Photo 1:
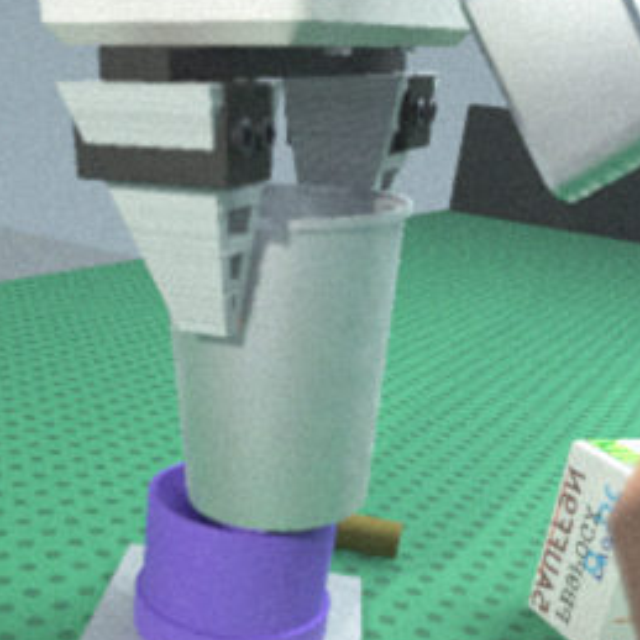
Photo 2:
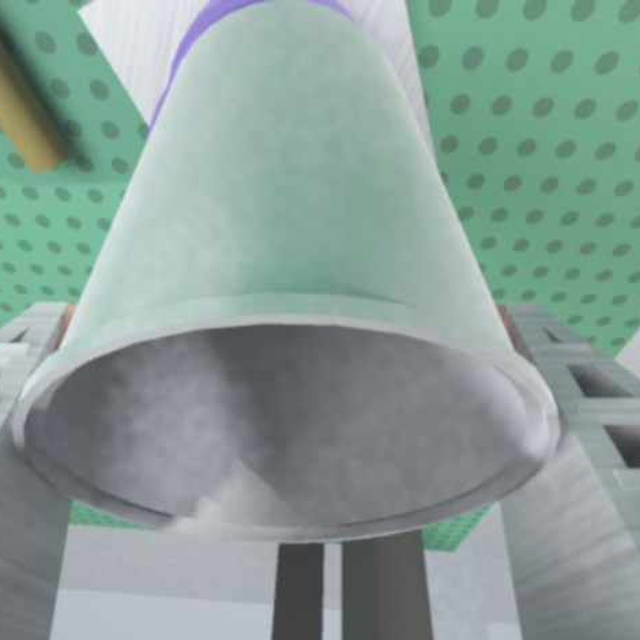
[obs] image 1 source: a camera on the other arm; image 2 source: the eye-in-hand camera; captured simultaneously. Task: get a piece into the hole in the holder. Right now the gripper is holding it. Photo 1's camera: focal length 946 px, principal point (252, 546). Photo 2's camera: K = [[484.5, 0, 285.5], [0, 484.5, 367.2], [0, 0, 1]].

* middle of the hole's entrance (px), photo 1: (244, 493)
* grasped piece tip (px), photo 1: (277, 490)
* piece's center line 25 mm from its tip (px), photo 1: (278, 401)
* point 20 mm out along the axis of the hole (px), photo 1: (252, 426)
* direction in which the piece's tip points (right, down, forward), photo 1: [0.00, 0.89, 0.46]
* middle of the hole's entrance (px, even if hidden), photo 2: (261, 176)
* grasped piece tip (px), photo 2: (285, 136)
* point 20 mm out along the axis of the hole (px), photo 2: (252, 226)
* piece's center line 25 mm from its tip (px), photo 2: (285, 215)
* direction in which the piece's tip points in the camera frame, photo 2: [0.00, -0.83, 0.56]
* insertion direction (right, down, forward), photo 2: [0.07, -0.77, 0.63]
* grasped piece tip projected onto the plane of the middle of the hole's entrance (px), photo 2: (288, 121)
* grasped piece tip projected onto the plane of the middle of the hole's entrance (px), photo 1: (273, 514)

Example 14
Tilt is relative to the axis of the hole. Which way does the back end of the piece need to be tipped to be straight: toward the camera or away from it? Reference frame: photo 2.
The back end needs to be tipped toward the camera.

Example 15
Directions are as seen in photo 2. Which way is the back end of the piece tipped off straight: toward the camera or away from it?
The back end is tipped away from the camera.

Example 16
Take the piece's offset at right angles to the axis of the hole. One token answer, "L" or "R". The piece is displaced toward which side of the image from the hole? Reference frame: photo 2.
R

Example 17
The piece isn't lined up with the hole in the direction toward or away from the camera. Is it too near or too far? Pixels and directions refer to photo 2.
Too near

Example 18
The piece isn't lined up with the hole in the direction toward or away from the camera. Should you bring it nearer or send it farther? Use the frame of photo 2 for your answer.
Farther
